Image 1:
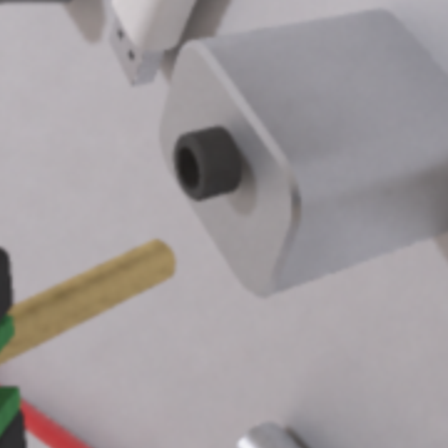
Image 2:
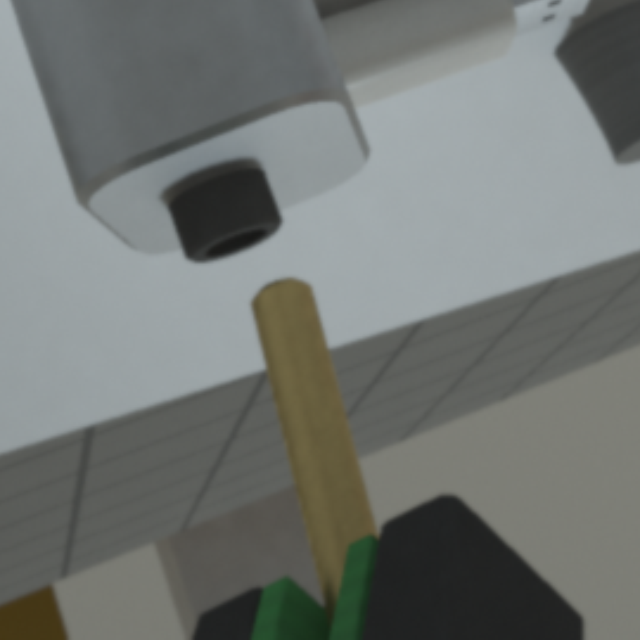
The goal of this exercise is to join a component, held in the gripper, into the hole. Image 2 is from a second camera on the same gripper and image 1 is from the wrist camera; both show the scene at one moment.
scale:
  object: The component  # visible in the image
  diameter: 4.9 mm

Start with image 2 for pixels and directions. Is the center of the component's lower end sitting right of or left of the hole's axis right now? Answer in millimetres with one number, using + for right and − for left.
2
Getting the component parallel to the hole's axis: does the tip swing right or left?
Left
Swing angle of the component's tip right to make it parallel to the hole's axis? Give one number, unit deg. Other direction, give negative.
-5
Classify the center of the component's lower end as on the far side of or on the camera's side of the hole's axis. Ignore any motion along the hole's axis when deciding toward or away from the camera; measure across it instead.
Camera's side
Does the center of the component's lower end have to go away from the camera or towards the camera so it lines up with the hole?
Away
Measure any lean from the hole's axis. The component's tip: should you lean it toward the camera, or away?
toward
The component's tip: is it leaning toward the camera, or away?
away
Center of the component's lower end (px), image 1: [166, 256]
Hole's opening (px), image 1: [188, 168]
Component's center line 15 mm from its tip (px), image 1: [51, 312]
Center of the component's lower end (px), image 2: [279, 288]
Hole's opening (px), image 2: [236, 243]
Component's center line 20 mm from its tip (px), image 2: [343, 538]
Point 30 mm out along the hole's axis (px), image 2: [362, 595]
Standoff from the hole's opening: 7 mm
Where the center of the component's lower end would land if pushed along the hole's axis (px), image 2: [249, 207]
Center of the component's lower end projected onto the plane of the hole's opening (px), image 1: [219, 239]
